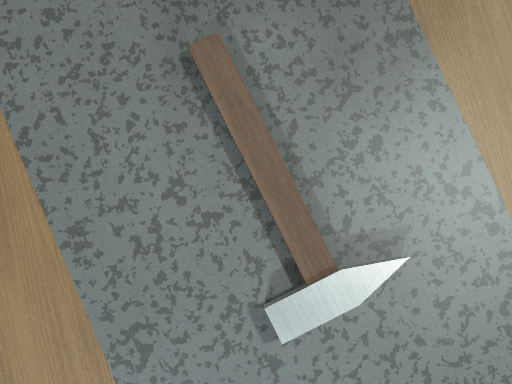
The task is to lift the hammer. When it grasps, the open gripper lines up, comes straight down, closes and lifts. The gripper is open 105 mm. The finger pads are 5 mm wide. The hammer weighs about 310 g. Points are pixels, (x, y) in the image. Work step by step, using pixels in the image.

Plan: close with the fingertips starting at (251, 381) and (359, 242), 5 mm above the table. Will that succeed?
Way in: clear.
The fingers overlap it by 18 mm from their tips.
Width at the pads: 56 mm
Once gripped, the pads press on it about 15° from head-on.
Weight: about 310 g
Center of mass: (319, 281), 10 mm horizontally from the middle of where it's gripped
The pads can hold that.
Answer: Yes.
